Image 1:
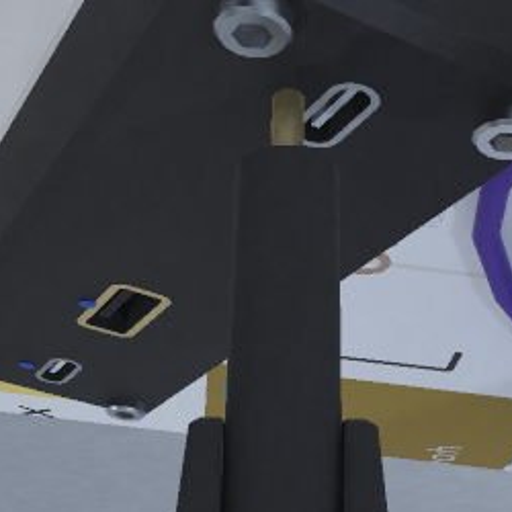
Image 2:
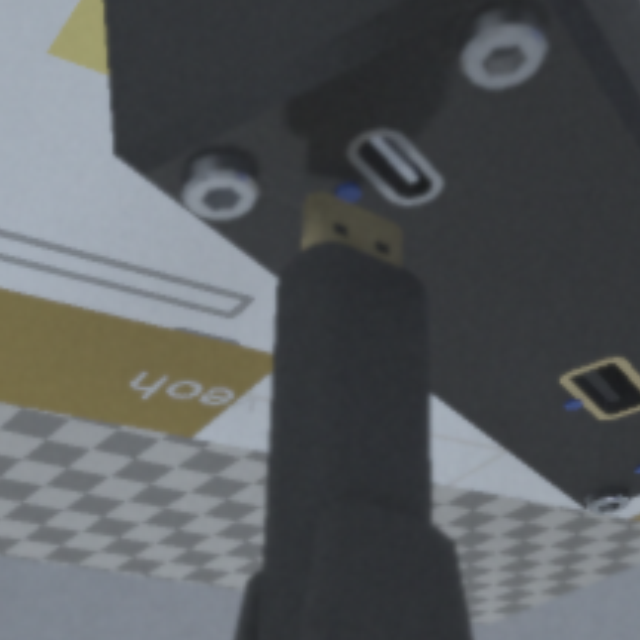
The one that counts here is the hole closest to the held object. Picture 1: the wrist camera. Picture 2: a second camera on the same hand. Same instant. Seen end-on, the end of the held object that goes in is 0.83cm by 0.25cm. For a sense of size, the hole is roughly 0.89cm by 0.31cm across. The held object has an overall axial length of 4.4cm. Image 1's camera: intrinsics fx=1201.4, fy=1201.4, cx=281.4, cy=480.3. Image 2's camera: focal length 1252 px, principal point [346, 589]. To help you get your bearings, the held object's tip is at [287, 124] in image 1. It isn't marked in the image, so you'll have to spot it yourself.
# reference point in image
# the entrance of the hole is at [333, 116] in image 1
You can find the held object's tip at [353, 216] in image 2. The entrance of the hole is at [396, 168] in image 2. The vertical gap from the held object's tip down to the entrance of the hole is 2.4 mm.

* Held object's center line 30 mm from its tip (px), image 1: [282, 450]
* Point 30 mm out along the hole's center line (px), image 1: [300, 462]
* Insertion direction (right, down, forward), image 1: [0.10, -0.95, 0.28]
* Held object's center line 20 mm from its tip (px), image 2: [350, 431]
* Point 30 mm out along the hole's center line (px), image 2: [451, 537]
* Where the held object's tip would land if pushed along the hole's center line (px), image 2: [349, 189]
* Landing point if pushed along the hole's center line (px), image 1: [290, 98]
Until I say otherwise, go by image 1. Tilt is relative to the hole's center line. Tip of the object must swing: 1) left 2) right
2
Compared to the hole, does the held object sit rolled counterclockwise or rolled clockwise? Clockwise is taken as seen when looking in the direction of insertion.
Counterclockwise
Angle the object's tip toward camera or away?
toward
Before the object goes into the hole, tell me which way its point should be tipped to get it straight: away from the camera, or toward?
Toward
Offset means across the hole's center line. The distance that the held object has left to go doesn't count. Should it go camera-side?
No.
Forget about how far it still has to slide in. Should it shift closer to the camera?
No
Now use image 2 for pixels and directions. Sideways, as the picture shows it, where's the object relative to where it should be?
Too far left
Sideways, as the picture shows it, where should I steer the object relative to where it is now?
Further right
